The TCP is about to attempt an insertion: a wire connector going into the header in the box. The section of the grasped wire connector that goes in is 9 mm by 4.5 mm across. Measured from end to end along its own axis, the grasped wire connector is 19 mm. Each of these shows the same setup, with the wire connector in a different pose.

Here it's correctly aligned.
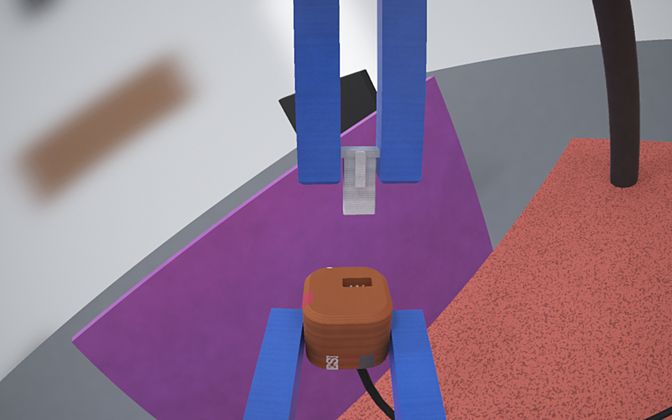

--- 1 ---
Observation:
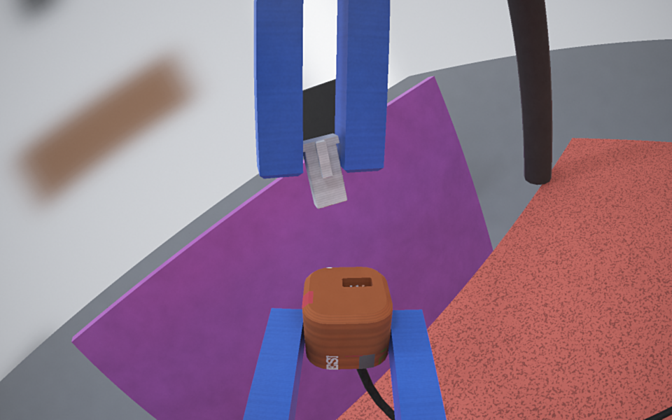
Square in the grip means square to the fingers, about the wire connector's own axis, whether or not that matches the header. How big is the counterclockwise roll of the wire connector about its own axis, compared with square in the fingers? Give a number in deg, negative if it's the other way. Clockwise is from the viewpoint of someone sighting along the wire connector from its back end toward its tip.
0

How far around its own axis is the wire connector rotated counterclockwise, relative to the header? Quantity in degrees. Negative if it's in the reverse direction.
+15

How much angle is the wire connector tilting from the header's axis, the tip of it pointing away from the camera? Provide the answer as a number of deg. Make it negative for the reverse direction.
+1

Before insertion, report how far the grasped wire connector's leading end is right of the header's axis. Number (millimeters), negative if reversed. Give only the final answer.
-8
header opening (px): (357, 282)
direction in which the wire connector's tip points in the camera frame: [0.19, 0.91, 0.38]

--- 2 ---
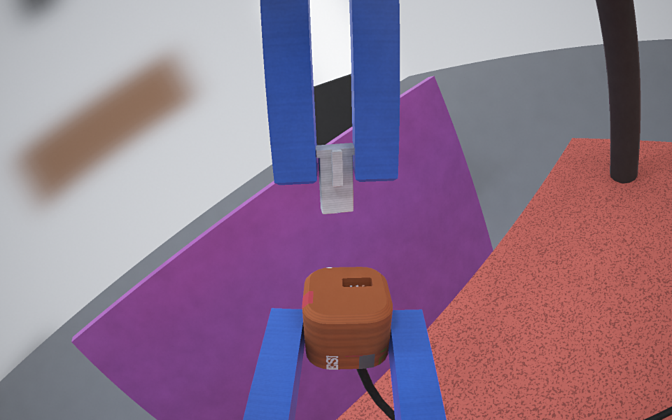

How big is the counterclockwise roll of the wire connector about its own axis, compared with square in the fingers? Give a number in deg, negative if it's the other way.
+8

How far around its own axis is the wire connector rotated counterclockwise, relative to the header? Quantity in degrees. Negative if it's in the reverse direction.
+8

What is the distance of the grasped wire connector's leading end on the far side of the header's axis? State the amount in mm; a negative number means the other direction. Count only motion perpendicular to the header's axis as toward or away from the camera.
-1

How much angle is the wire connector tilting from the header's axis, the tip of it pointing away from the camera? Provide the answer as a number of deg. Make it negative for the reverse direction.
+4

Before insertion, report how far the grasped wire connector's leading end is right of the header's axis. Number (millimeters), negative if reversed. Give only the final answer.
-6
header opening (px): (357, 282)
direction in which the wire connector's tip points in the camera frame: [0.03, 0.90, 0.44]

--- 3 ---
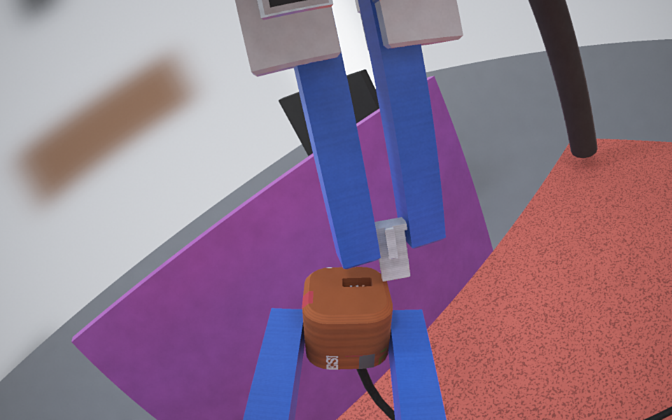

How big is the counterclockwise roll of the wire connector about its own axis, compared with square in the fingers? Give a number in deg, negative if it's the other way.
-13

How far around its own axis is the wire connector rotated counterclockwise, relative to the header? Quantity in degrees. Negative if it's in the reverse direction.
-2

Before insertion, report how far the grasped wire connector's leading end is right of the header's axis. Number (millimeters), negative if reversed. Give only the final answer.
+12
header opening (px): (357, 282)
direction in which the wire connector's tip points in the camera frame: [0.20, 0.91, 0.37]

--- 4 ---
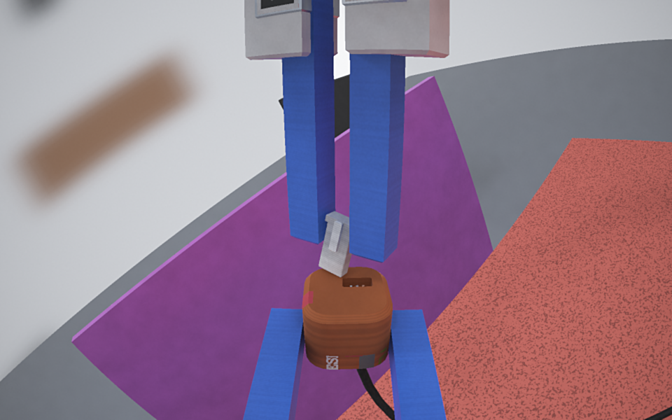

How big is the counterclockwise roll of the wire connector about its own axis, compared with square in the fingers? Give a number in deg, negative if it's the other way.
+1

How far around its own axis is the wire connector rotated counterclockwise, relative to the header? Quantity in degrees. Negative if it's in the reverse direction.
-33

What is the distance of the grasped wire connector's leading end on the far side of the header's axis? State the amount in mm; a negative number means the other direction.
+6

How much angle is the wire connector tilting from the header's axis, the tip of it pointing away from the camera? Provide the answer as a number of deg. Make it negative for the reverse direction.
0

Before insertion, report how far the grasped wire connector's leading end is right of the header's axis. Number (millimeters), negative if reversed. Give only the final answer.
-8
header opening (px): (357, 282)
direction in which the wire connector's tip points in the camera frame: [-0.20, 0.90, 0.38]

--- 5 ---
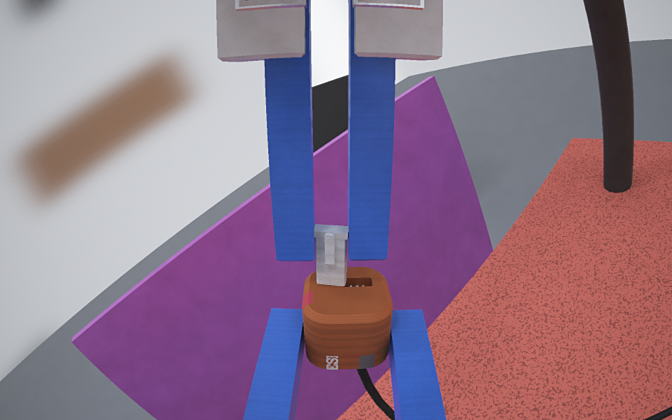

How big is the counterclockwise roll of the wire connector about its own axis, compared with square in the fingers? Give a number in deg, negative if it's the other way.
-10

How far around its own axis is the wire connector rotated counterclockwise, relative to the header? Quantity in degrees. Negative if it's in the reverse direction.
-10

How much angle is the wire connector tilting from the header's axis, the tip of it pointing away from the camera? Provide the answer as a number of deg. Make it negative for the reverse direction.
0

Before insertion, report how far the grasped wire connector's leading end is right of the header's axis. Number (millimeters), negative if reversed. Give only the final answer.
-8
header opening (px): (357, 282)
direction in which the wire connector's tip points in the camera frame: [0.00, 0.92, 0.38]

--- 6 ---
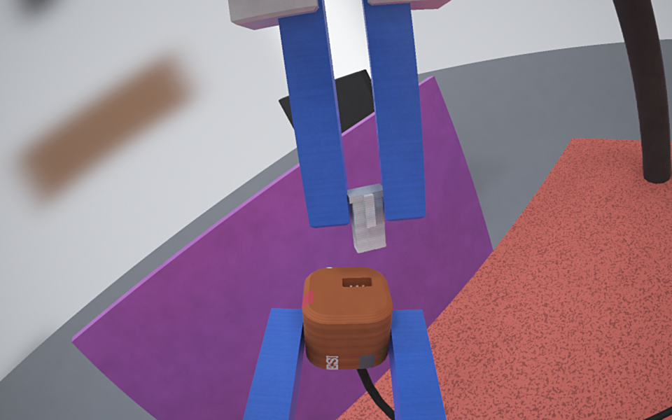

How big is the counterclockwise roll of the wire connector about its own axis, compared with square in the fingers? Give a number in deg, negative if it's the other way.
+16

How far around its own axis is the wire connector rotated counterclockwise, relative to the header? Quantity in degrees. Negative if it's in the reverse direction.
+12

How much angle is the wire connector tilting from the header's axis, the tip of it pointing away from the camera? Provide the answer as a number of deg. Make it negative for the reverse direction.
+4

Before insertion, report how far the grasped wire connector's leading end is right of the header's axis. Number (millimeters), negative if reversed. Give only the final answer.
+4
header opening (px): (357, 282)
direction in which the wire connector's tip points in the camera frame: [0.12, 0.89, 0.44]

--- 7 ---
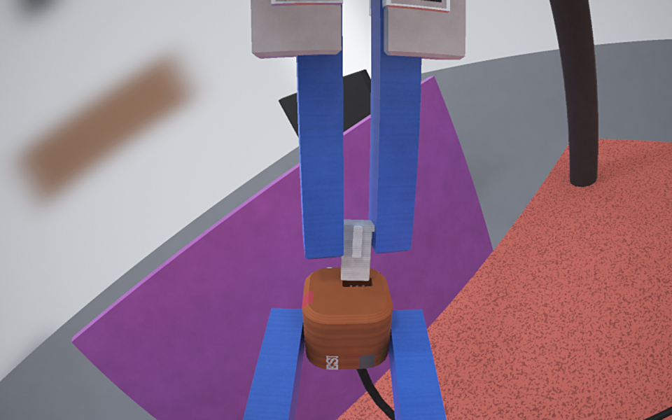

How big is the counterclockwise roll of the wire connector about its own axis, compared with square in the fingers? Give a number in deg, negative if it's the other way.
-8

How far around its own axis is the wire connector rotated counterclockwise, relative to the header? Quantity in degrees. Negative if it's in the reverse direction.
-2

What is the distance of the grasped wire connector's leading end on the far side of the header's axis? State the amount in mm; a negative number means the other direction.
+1

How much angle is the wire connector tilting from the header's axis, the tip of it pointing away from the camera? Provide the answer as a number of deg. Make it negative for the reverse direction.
-6

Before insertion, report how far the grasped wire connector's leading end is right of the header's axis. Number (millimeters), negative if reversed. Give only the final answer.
-1
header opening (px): (357, 282)
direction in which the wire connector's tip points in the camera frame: [-0.03, 0.96, 0.28]
